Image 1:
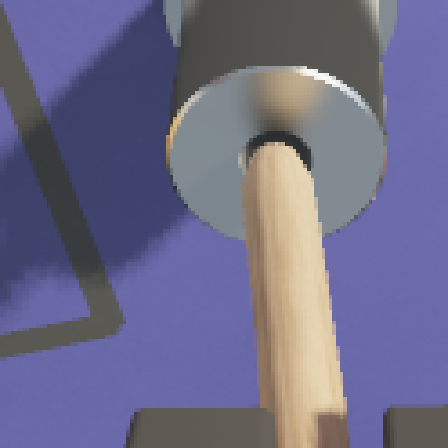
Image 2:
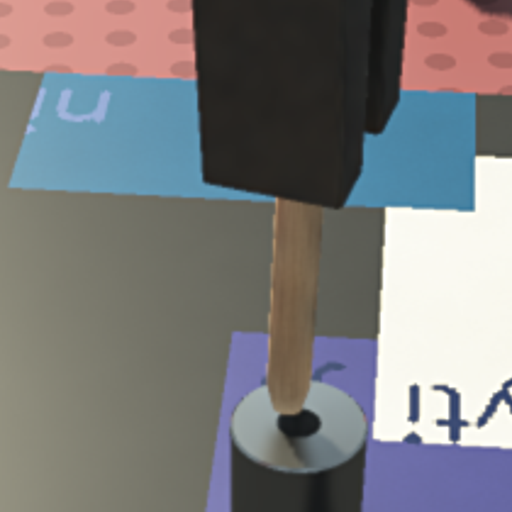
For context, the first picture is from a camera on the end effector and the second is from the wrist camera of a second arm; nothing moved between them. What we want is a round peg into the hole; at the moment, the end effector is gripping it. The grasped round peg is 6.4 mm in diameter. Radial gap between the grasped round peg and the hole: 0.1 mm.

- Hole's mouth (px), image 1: x=276, y=160
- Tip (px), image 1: x=274, y=163
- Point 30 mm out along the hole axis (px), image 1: x=269, y=390
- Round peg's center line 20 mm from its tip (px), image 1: x=291, y=310
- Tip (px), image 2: x=287, y=405
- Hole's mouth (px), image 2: x=298, y=422
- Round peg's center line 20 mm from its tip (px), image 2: x=294, y=286
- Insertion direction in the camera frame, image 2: [0.00, 0.66, 0.75]
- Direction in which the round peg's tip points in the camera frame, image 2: [-0.04, 0.72, 0.69]
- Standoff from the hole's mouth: 2.8 mm
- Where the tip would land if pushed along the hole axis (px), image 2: x=287, y=420
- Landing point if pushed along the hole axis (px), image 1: x=275, y=144
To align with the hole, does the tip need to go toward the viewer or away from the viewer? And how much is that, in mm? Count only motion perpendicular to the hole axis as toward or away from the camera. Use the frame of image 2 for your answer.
0.4 mm toward
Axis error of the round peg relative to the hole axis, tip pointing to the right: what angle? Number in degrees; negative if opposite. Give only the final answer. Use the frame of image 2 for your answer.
-2
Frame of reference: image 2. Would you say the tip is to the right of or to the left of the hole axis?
Left
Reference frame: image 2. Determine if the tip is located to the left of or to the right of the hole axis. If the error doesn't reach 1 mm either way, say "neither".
Left
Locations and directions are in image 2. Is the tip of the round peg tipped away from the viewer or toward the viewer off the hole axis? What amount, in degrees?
5° toward
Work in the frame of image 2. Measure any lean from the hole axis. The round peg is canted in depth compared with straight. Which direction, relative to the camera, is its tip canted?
Toward the camera
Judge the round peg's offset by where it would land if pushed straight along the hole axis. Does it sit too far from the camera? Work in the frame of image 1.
No.
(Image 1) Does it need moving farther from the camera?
Yes.
